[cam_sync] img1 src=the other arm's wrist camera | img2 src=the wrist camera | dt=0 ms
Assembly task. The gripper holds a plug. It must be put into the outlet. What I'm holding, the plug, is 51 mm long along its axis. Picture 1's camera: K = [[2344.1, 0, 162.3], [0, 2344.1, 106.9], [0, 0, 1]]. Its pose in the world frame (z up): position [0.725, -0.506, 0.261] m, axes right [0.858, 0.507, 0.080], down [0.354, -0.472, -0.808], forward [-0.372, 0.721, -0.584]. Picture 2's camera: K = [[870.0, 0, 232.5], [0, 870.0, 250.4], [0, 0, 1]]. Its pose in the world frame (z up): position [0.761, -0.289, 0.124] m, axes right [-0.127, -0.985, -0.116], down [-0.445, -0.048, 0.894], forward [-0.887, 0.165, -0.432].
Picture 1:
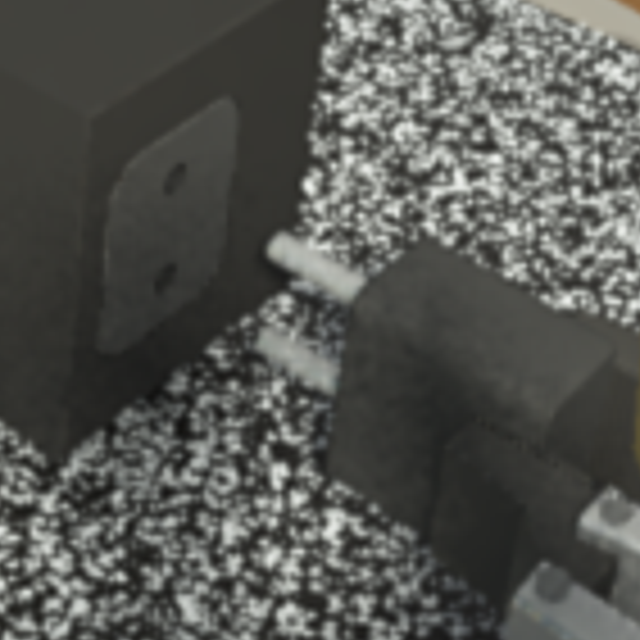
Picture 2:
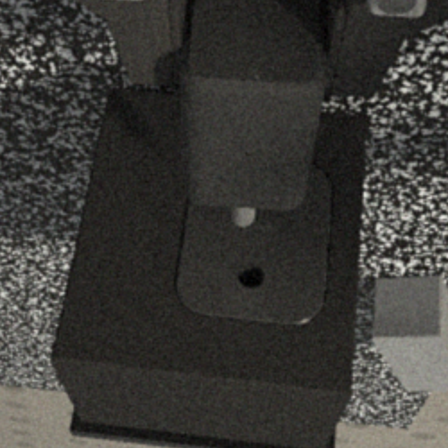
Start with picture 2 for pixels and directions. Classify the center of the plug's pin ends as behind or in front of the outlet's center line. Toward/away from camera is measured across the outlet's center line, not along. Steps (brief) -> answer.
Picture 2: tip at x=245, y=174, outlet at x=256, y=234
Picture 1: tip at x=268, y=291, outlet at x=170, y=229
Let g be the gap along the axis, d the offset away from picture 2's camera, and s the offset to the right in picture 2
s ≈ -3.2 mm
In picture 2 it looks 11.2 mm out along the axis: 0.45 g + 0.89 d + 0.02 s = 11.2
In picture 1 it looks 17.1 mm out along the axis: 0.89 g + 0.33 d - 0.31 s = 17.1
Solving: g = 16.5 mm, d = 4.3 mm
So: Behind
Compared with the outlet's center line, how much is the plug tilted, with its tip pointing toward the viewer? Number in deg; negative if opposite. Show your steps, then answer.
If it were straight, the plug would be seen about 31° from end-on
It's seen about 32° from end-on
Its rear end leans 32 - 31 = 1° away from the viewer, so its tip points toward the viewer
So: 1
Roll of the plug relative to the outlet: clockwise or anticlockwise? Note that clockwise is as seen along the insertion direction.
Anticlockwise
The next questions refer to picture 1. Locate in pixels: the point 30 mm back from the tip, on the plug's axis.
x=437, y=393
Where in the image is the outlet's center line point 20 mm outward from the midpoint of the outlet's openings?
x=277, y=291
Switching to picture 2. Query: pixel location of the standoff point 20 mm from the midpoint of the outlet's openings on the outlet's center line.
x=261, y=186
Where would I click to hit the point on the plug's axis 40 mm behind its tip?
x=255, y=31
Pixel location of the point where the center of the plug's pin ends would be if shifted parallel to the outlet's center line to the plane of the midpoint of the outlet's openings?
x=242, y=214
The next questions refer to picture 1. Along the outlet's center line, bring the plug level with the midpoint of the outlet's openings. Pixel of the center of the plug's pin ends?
x=181, y=241
